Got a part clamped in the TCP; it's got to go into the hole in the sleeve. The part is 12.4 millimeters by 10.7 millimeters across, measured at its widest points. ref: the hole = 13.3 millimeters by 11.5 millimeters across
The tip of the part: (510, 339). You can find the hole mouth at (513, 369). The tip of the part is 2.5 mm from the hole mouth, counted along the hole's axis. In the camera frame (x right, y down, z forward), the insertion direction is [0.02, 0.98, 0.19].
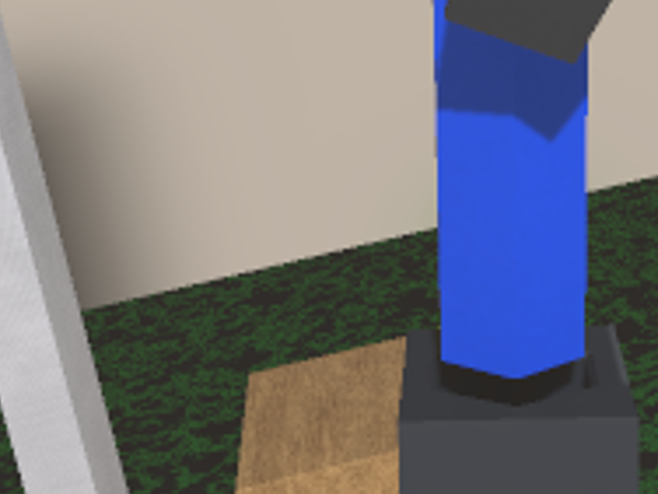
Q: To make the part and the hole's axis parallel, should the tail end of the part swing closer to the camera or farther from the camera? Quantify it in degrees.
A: Farther, 8°
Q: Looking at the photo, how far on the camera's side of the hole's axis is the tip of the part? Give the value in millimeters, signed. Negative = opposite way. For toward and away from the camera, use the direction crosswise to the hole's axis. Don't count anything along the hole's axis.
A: 0.0
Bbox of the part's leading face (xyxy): [440, 304, 583, 376]
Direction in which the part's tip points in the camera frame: [0.01, 0.95, 0.32]
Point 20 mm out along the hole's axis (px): (509, 115)
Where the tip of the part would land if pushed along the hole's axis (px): (511, 369)
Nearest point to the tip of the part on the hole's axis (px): (513, 339)
